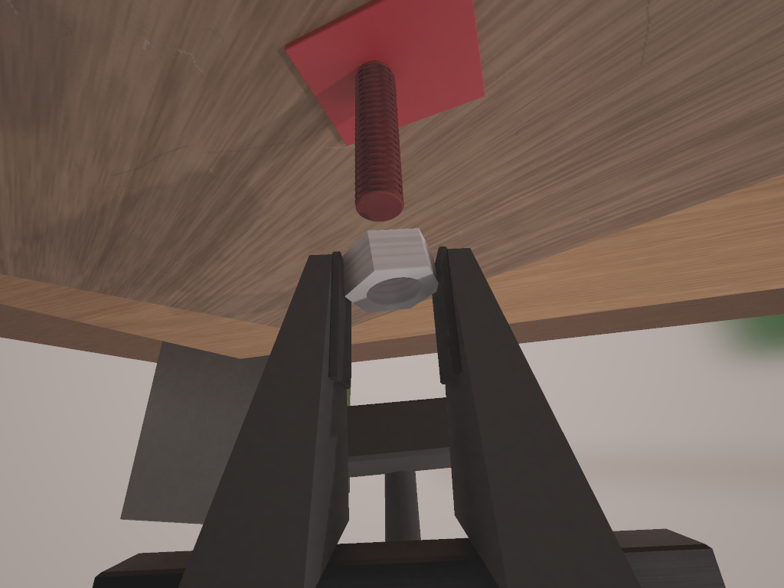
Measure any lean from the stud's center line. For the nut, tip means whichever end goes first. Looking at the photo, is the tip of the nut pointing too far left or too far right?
It's pointing too far left.
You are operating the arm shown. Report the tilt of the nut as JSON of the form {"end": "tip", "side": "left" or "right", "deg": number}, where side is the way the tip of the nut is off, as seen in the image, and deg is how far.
{"end": "tip", "side": "left", "deg": 7}
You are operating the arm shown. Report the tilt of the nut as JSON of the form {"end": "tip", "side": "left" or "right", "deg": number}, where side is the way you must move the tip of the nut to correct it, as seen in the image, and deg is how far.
{"end": "tip", "side": "right", "deg": 7}
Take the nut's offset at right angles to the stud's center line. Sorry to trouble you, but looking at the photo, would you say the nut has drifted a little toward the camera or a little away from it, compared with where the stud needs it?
away
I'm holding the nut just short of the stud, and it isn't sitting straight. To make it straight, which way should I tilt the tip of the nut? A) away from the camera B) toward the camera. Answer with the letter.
B
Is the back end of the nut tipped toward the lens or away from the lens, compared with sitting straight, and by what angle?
Toward the lens, 5°
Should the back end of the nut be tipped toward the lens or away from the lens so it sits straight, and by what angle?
Away from the lens, 5°
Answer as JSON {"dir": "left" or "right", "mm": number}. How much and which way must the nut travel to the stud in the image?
{"dir": "left", "mm": 1}
